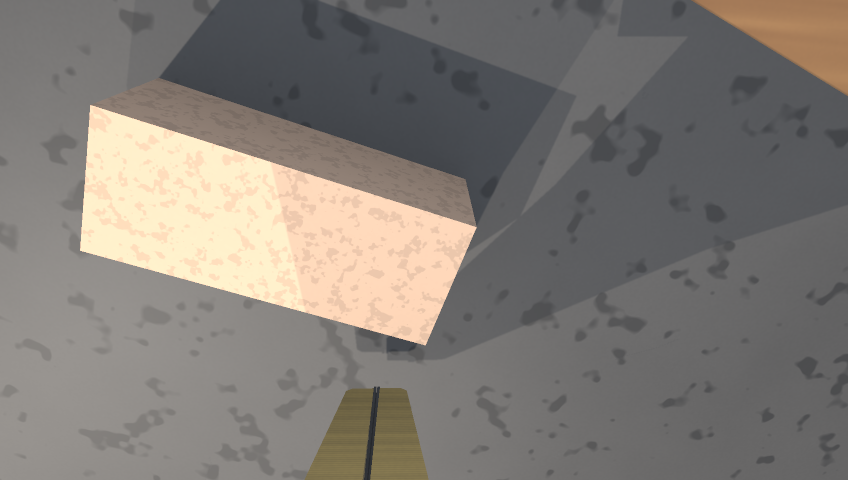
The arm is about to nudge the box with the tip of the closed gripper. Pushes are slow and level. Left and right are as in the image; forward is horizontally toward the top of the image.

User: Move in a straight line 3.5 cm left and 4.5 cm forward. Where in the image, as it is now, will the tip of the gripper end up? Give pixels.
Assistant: (192, 224)

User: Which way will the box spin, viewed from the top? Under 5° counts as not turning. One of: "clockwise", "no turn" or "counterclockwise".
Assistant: clockwise

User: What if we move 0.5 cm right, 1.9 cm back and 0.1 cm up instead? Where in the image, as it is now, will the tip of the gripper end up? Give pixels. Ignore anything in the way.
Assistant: (399, 455)
